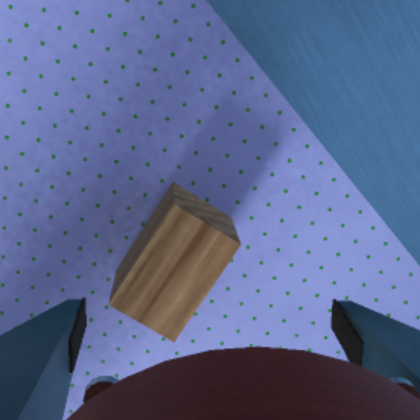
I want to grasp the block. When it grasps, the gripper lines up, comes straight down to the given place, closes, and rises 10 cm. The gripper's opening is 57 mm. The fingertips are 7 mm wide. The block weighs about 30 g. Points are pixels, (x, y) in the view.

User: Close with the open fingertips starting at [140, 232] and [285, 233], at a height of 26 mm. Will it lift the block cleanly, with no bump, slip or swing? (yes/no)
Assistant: no
